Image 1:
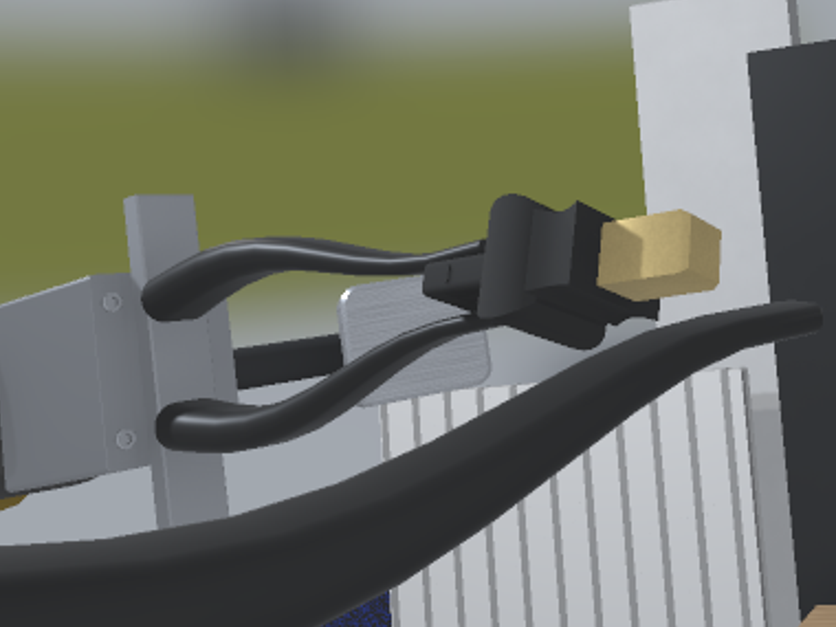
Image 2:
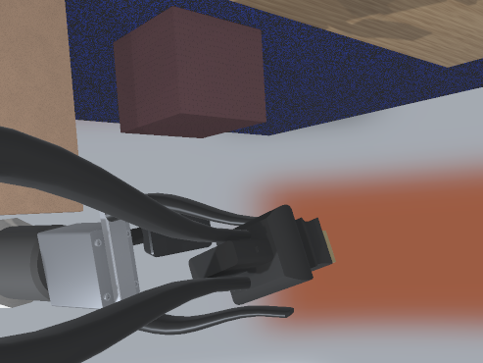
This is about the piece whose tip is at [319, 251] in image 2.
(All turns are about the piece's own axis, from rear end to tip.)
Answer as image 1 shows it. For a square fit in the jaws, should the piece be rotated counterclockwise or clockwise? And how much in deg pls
counterclockwise, 18°
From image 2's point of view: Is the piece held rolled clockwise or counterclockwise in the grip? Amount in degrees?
counterclockwise, 18°
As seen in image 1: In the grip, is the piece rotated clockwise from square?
yes
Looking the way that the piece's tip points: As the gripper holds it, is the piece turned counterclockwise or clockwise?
counterclockwise
